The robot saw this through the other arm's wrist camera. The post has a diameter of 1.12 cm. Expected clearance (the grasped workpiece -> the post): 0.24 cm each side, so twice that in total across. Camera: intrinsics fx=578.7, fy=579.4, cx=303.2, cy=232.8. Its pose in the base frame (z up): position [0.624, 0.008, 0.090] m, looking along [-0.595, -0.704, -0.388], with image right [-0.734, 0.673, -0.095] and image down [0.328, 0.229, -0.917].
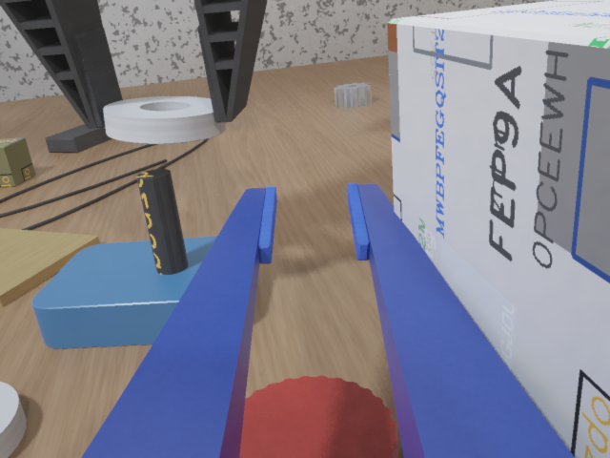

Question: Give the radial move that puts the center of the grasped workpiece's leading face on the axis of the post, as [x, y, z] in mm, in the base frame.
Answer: [6.1, -3.7, 0.0]
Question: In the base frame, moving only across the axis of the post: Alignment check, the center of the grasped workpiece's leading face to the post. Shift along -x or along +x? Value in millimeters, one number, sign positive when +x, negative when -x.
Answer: 6.1
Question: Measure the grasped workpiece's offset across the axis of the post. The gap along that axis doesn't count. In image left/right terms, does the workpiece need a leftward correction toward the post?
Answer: Yes
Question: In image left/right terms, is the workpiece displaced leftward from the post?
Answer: No
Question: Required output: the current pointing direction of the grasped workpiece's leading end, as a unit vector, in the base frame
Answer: [0.08, -0.07, -0.99]
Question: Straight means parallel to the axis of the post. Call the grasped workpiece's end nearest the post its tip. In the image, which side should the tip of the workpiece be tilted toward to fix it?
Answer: Right
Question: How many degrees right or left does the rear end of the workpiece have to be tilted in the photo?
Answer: 6° left.
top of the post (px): (153, 174)
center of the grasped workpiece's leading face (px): (167, 130)
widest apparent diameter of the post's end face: 35 px
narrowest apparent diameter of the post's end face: 9 px
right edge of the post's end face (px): (170, 171)
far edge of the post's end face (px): (153, 169)
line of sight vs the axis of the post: 75°
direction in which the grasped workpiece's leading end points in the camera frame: [-0.01, 0.92, 0.39]
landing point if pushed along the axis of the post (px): (175, 170)
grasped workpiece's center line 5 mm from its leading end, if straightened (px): (164, 114)
